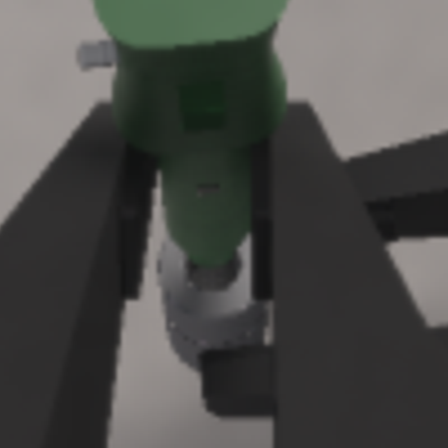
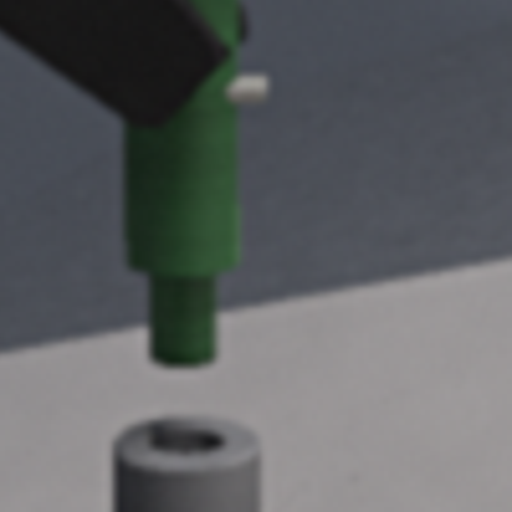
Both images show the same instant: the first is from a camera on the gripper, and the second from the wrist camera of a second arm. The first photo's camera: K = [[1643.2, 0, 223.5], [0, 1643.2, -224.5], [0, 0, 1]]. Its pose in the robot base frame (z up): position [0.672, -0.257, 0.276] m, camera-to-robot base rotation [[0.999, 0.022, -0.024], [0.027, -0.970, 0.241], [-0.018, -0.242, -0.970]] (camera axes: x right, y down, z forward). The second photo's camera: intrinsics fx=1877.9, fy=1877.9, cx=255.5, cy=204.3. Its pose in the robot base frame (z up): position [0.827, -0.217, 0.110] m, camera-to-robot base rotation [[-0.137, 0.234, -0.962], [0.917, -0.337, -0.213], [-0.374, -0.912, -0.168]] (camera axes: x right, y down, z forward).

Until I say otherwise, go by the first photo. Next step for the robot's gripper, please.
It's lined up and straight, so slide it straight in.
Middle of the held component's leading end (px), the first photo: [210, 243]
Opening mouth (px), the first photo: [212, 263]
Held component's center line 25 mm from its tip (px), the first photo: [204, 160]
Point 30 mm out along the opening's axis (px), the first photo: [205, 167]
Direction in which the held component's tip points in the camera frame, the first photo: [0.02, 0.59, 0.81]
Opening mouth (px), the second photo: [186, 439]
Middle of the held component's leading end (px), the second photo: [183, 358]
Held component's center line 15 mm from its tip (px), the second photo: [181, 197]
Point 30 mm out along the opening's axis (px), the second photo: [183, 117]
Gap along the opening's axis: 7.7 mm
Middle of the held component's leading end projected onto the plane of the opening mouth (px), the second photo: [184, 439]
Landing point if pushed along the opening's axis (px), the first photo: [212, 265]
